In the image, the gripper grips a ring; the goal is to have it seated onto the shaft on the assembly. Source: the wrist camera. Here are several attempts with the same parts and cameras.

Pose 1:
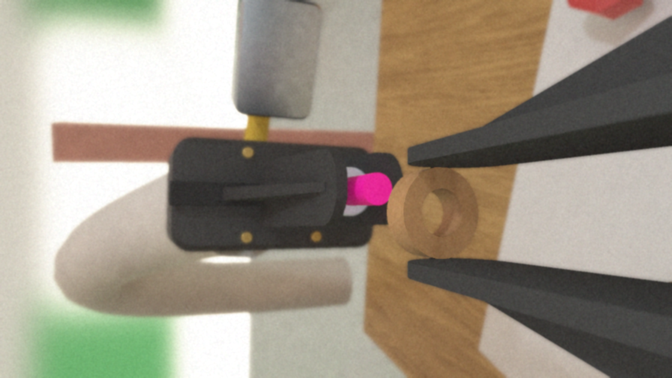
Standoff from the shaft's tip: 0.018 m

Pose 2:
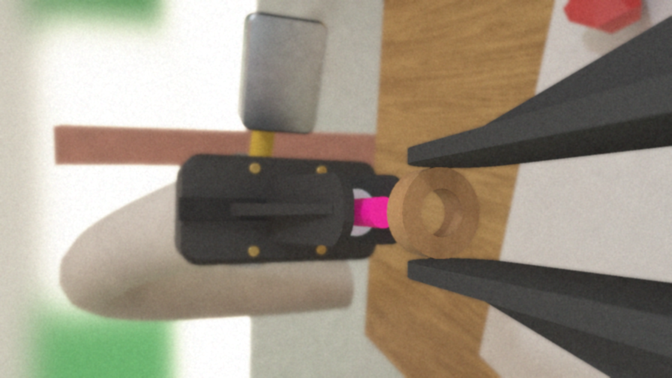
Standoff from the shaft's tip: 0.023 m

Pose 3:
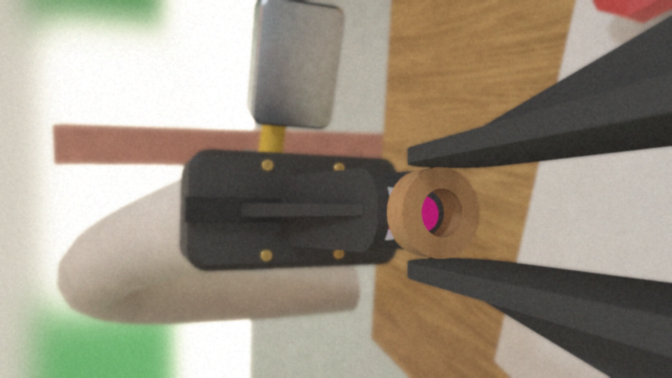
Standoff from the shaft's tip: 0.002 m

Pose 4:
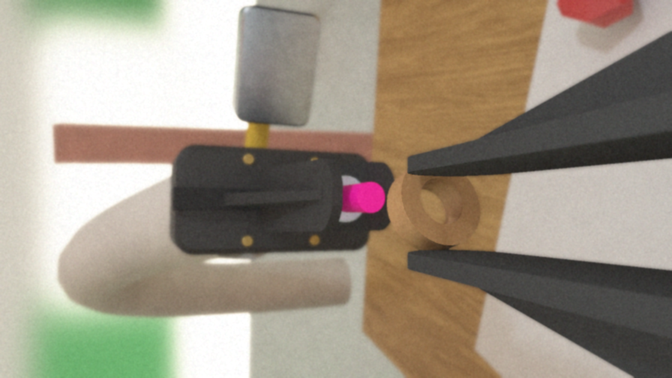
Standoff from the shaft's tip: 0.027 m

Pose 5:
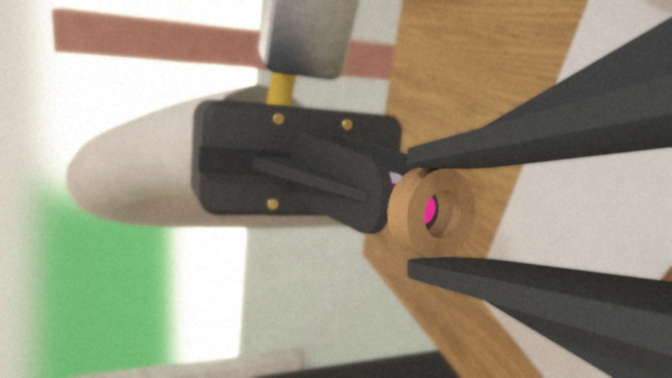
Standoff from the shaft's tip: 0.013 m
